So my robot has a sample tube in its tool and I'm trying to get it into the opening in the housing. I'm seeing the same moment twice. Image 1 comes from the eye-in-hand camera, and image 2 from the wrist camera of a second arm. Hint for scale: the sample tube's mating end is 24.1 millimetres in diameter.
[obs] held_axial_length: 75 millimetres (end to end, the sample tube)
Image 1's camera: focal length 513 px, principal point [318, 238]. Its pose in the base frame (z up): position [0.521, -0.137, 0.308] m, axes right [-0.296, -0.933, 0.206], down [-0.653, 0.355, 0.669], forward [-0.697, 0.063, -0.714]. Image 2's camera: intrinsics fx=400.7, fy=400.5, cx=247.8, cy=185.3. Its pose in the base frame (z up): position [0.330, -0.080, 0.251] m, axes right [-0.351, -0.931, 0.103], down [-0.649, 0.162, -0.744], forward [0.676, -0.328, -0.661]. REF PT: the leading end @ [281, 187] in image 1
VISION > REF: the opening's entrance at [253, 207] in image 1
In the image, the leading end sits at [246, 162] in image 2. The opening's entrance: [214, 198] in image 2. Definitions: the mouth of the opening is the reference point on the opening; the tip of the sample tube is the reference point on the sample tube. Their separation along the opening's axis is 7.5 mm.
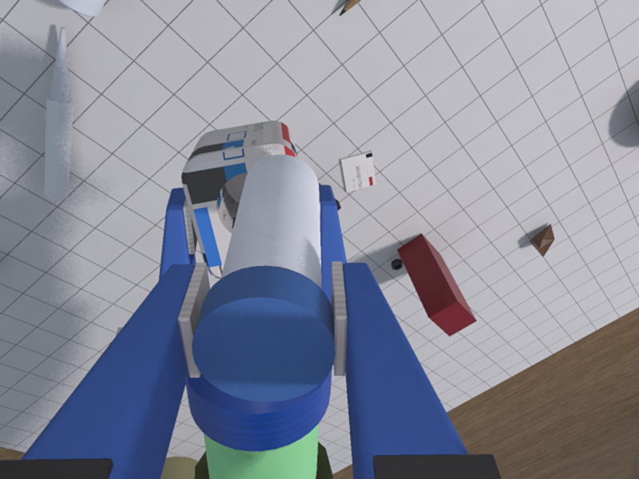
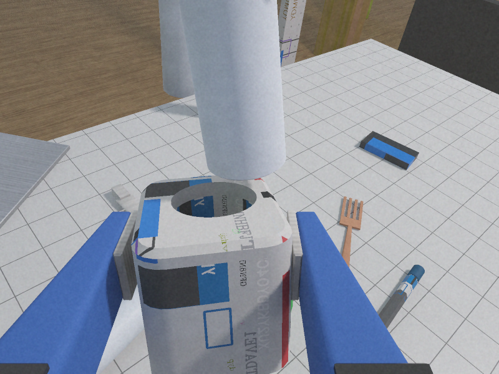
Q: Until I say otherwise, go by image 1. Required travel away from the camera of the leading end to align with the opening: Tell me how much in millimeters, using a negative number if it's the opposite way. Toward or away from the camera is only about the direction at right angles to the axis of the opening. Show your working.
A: Image 1: leading end at [281, 187], opening at [253, 207]
Image 2: leading end at [246, 162], opening at [214, 198]
Let g be the gap along the axis, d the offset away from image 1's camera, and s the offset to the right in image 1
s ≈ 9.5 mm
In image 1 it looks -7.0 mm out along the axis: 0.34 g + 0.94 d - 0.07 s = -7.0
In image 2 it looks 10.2 mm out along the axis: 0.91 g - 0.4 d - 0.05 s = 10.2
Solving: g = 7.6 mm, d = -9.5 mm
So: 9.5
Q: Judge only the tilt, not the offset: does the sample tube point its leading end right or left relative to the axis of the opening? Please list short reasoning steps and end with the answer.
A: Leading end at [281, 187]
50 mm back along its center line: [271, 279]
If it were straight, that would be at [287, 252]
The difference has a component of 14.8 px left
At about 4.17 px/mm, that's 14.8 / 4.17 = 3.5 mm
Its back end leans asin(3.5 / 50) = 4° that way, so its leading end points right
So: Right
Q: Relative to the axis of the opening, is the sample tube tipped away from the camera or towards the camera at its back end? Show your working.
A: If it were straight, the sample tube would be seen about 18° from end-on
It's seen about 27° from end-on
Its back end leans 27 - 18 = 9° away from the camera, so its leading end points towards the camera
So: Away
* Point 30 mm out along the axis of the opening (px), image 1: [250, 242]
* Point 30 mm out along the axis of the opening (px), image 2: [207, 94]
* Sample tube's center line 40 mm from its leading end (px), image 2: [230, 24]
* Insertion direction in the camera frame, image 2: [0.03, 0.92, 0.38]
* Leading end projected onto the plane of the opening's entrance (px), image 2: [247, 185]
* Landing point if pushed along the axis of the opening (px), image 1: [281, 180]
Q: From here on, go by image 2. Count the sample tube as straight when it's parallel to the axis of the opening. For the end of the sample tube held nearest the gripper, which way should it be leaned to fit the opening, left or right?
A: right
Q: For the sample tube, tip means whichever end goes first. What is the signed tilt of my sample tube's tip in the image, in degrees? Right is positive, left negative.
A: 5°
